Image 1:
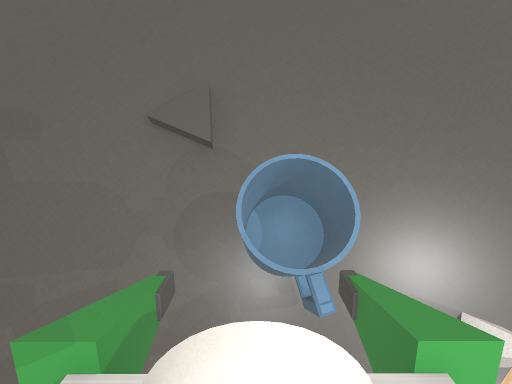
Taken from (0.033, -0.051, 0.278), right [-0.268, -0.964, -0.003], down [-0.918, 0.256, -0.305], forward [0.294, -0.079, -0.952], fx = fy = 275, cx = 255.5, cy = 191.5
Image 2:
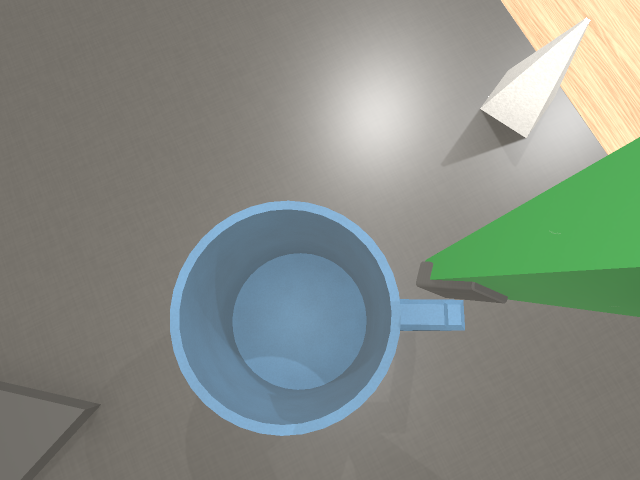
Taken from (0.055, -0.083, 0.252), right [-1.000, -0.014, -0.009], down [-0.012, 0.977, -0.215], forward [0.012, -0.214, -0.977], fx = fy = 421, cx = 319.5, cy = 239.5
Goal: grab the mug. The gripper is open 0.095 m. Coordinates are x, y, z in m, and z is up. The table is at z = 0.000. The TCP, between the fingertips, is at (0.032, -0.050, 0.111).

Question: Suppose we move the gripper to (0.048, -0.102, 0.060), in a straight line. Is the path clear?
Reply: No
